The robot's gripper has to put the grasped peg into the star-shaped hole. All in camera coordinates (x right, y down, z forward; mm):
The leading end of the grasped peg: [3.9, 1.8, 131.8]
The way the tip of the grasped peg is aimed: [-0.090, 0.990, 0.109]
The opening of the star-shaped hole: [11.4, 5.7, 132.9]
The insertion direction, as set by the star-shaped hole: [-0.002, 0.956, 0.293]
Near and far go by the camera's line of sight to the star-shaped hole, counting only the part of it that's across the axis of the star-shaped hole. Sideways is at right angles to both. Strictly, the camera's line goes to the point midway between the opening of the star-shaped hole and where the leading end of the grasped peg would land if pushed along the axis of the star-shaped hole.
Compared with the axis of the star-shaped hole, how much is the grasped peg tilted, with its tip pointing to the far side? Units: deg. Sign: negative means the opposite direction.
-11
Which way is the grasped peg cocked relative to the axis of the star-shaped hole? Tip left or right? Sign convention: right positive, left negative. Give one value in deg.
-4
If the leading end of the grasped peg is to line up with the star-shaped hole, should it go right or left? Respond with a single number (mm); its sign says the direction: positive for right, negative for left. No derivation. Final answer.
7
